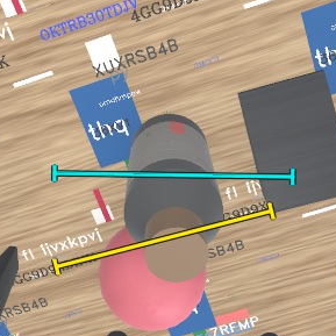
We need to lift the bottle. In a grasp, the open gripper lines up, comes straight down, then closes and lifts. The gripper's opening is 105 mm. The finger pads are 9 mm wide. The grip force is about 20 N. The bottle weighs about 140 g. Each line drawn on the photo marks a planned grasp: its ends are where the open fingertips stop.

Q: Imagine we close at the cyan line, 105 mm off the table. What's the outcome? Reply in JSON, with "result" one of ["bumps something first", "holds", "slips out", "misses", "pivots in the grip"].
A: {"result": "misses"}
